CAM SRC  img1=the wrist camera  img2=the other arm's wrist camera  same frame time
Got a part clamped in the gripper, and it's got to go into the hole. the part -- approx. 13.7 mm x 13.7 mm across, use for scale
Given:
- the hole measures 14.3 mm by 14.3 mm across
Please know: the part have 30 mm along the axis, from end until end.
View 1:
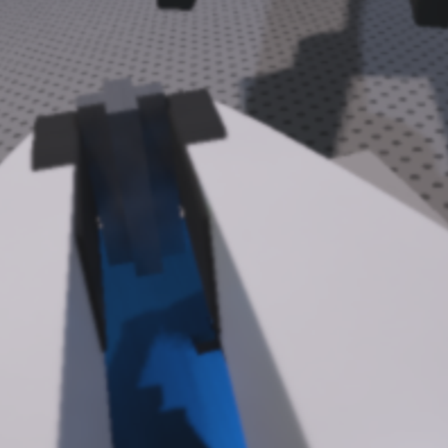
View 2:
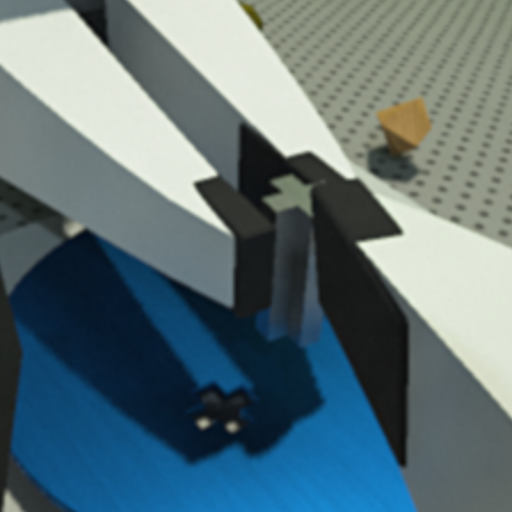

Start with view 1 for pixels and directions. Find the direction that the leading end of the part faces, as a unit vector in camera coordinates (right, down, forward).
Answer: [0.16, 0.87, 0.47]
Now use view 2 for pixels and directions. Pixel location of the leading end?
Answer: (291, 323)
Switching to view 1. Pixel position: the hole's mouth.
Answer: (231, 335)
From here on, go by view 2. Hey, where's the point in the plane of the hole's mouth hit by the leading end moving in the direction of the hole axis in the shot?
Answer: (283, 394)
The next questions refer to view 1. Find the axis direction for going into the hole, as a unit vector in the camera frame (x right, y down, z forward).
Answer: [0.16, 0.87, 0.47]
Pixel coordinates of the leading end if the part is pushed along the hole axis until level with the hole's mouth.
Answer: (160, 336)
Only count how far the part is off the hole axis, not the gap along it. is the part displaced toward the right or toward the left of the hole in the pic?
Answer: toward the left
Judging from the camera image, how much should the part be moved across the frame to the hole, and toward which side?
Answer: 13.6 mm toward the right
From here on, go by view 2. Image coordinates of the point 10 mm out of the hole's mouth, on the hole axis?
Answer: (224, 372)
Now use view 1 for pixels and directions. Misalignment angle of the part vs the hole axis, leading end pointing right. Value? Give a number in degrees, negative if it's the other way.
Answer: 0.0
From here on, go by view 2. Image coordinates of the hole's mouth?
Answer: (222, 405)
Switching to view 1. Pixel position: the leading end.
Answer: (146, 252)
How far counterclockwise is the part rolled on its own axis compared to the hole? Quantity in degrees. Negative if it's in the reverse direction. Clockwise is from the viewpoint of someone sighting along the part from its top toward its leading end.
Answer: -6.0
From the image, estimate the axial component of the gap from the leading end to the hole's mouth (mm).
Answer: 20.3
